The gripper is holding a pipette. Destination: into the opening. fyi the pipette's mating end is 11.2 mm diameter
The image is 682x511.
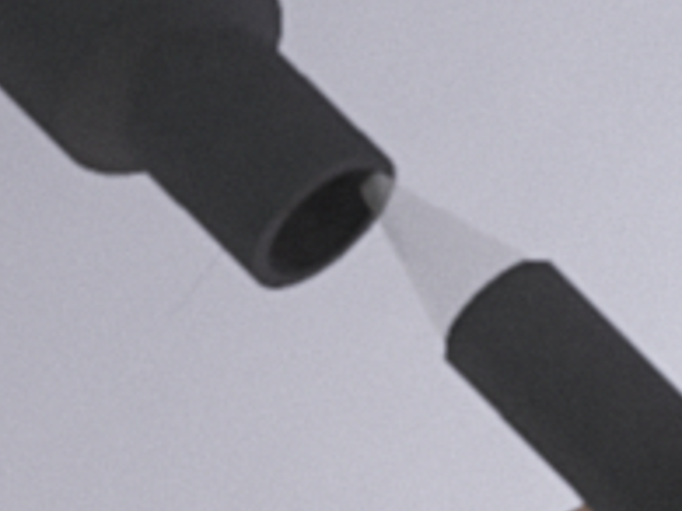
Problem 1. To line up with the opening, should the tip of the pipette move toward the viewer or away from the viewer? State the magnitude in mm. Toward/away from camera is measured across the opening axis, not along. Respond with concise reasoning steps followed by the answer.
Tip at (372, 182), opening at (326, 222)
Gap along the axis ≈ 1.4 mm
Pushed straight in, it lands at (361, 172)
Its miss has a component of 11.4 px toward the viewer
Scale that way ≈ 4.81 px/mm
Offset = 11.4 / 4.81 = 2.4 mm
Answer: 2.4 mm away
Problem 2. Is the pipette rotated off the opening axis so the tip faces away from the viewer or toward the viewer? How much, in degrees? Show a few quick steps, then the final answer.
Tip at (372, 182)
30 mm back along its center line: (603, 417)
If it were straight, that would be at (607, 411)
The difference has a component of 1.4 px away from the viewer
At about 2.4 px/mm, that's 1.4 / 2.4 = 0.6 mm
Its back end leans asin(0.6 / 30) = 1° that way, so its tip points toward the viewer
Answer: 1 degree toward
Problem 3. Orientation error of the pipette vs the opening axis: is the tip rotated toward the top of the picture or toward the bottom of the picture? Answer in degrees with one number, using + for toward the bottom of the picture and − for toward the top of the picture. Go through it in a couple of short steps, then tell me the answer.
Tip at (372, 182)
30 mm back along its center line: (603, 417)
If it were straight, that would be at (607, 411)
The difference has a component of 6.4 px toward the bottom of the picture
At about 11.39 px/mm, that's 6.4 / 11.39 = 0.6 mm
Its back end leans asin(0.6 / 30) = 1° that way, so its tip points toward the top of the picture
Answer: -1
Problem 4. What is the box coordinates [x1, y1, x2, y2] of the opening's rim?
[268, 167, 381, 275]
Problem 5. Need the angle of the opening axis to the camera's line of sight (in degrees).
66
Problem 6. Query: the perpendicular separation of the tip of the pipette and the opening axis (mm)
6.0
